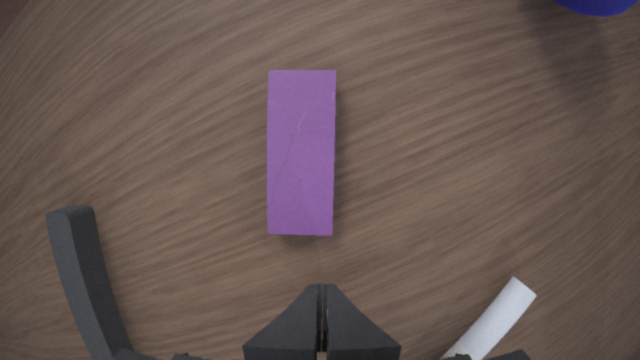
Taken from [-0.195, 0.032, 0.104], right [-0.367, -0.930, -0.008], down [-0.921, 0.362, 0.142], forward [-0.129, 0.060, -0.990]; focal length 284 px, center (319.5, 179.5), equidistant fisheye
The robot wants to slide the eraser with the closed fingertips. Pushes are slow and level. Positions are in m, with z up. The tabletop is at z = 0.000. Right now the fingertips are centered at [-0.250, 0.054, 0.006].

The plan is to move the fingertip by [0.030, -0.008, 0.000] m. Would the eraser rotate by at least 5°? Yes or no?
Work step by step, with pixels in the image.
The push goes from [322, 293] to [310, 218].
In the image, it goes mostly up.
The center of mass is at [301, 152].
The push's line passes through the center of mass.
Pushing up, through the center of mass, slides it with almost no turn.
Answer: No

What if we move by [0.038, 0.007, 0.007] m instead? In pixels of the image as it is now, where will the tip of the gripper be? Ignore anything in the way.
[261, 219]

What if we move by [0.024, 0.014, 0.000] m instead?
[263, 251]

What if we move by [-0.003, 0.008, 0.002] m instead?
[306, 306]
